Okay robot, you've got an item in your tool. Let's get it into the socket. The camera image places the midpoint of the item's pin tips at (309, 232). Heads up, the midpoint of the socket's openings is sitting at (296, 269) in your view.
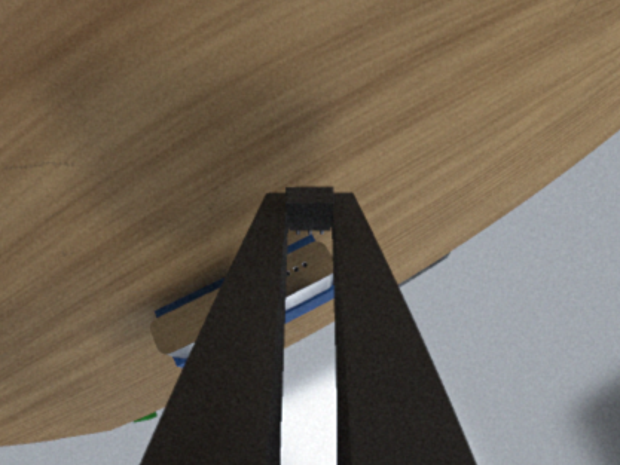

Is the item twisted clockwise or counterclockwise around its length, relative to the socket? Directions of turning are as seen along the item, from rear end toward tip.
clockwise

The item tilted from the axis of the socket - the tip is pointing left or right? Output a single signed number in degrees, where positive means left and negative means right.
0

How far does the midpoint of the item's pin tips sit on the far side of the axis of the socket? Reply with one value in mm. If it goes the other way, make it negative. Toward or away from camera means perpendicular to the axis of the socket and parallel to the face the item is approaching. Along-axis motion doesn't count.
1.7
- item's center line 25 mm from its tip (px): (309, 196)
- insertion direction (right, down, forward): [0.04, 0.42, 0.90]
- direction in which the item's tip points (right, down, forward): [0.03, 0.40, 0.92]
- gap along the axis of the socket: 30.1 mm
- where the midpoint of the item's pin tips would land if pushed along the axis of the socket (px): (310, 263)
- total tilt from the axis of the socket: 2°
